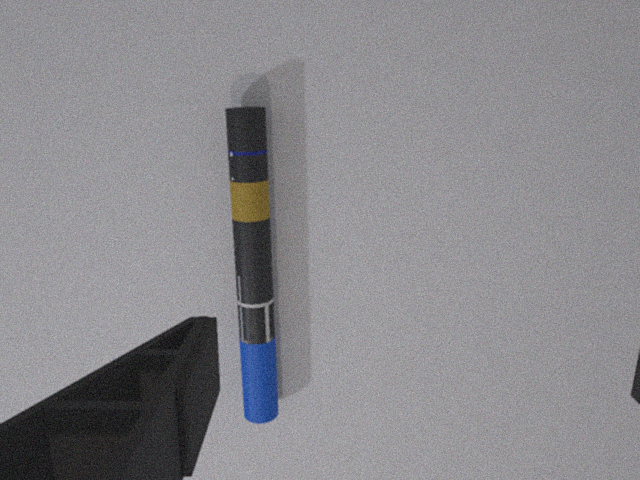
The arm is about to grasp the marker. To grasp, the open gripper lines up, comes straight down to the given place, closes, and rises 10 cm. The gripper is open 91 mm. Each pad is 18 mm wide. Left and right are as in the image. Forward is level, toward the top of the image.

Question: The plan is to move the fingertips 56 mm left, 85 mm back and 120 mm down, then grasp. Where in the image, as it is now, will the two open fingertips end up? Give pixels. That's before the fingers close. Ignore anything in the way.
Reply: [156, 391] and [350, 393]

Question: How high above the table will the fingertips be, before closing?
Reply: 5 mm

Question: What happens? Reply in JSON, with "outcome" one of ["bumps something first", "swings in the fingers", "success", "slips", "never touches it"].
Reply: {"outcome": "success"}
